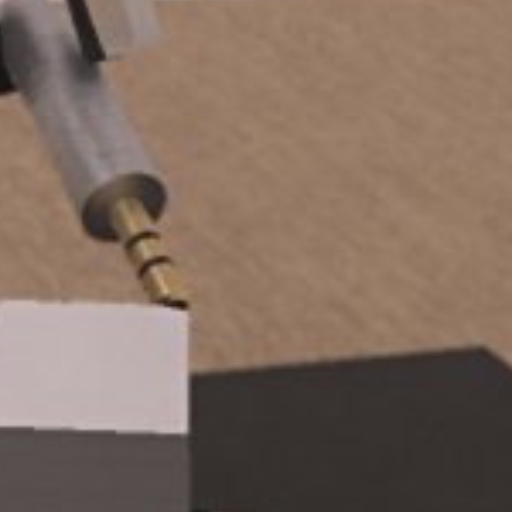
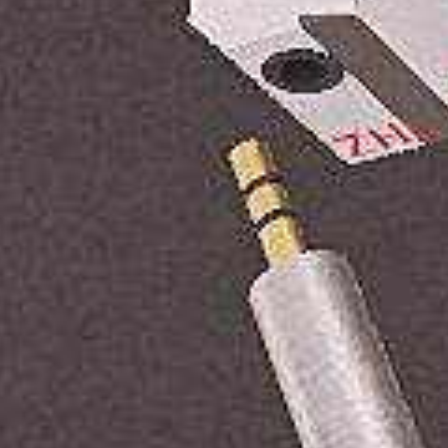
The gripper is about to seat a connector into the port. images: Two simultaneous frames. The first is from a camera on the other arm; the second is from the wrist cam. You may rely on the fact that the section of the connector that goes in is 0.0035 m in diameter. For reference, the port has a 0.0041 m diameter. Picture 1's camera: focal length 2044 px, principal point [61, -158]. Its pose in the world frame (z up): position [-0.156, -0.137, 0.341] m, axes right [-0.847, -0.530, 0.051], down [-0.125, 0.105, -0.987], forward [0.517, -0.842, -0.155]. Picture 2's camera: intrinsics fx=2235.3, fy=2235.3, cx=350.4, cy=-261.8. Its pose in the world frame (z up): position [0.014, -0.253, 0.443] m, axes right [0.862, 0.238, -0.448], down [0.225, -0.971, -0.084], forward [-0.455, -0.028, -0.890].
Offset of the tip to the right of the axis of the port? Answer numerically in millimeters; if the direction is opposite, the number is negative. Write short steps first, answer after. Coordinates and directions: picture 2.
Tip at [247, 147], port at [303, 71]
Gap along the axis ≈ 5.3 mm
Pushed straight in, it lands at [250, 94]
Its miss has a component of 51.3 px to the left
Scale that way ≈ 11.4 px/mm
Offset = 51.3 / 11.4 = 4.5 mm
=> -4.5
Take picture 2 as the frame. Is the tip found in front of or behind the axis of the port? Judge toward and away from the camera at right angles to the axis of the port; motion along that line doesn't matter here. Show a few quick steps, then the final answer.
Picture 2: tip at [247, 147], port at [303, 71]
Picture 1: tip at [175, 309], port at [107, 346]
Let g be the gap along the axis, d the offset away from picture 2's camera, and s the offset to the right in picture 2
s ≈ -4.5 mm
In picture 2 it looks 6.8 mm out along the axis: 0.85 g + 0.52 d + 0.01 s = 6.8
In picture 1 it looks 3.5 mm out along the axis: 0.81 g - 0.5 d - 0.31 s = 3.5
Solving: g = 5.3 mm, d = 4.4 mm
=> behind
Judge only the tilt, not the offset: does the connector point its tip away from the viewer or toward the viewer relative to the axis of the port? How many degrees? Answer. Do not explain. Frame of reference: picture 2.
away, 5°
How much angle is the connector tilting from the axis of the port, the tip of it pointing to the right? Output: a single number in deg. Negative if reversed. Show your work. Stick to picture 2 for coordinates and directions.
Tip at [247, 147]
20 mm back along its center line: [323, 344]
If it were straight, that would be at [234, 365]
The difference has a component of 87.8 px to the right
At about 12.32 px/mm, that's 87.8 / 12.32 = 7.1 mm
Its rear end leans asin(7.1 / 20) = 21° that way, so its tip points to the left
=> -21
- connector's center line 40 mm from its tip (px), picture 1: [42, 47]
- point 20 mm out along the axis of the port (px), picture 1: [112, 174]
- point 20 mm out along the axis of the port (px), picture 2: [294, 283]
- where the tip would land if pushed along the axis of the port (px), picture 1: [175, 357]
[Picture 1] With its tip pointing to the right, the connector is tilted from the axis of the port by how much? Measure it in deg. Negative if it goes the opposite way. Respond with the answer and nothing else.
20
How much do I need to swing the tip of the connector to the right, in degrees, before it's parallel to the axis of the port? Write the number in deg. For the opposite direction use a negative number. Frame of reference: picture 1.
-20
